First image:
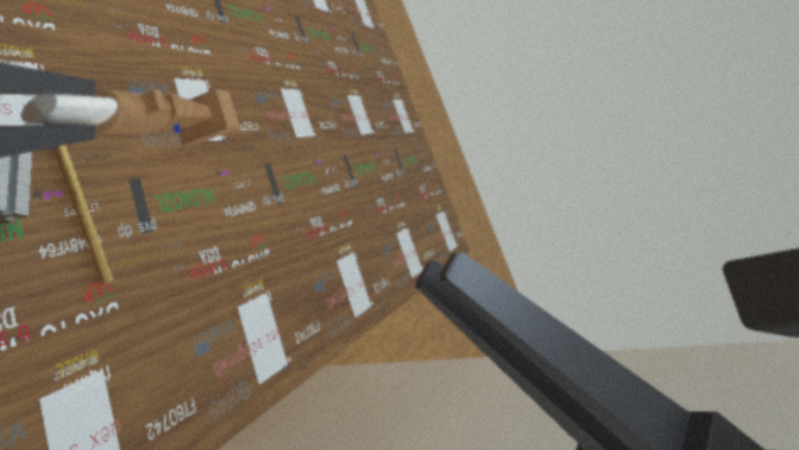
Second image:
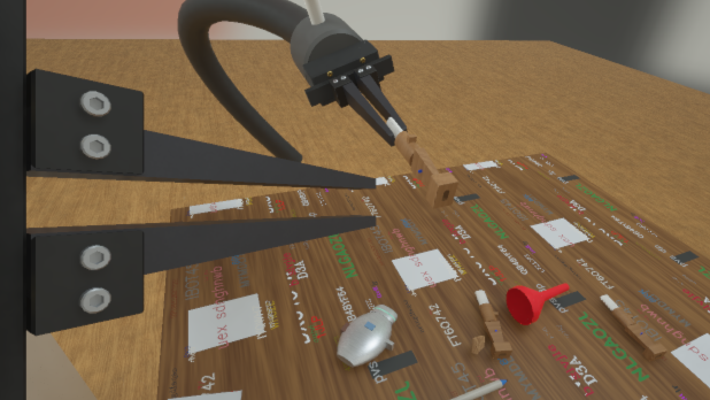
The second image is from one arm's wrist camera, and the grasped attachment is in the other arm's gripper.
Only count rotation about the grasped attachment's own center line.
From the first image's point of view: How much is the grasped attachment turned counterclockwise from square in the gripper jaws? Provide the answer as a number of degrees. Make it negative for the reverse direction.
20
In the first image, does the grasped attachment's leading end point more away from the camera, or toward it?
Away
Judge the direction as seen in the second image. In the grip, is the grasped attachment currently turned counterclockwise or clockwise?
Clockwise
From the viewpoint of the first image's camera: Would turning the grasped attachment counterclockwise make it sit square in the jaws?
No
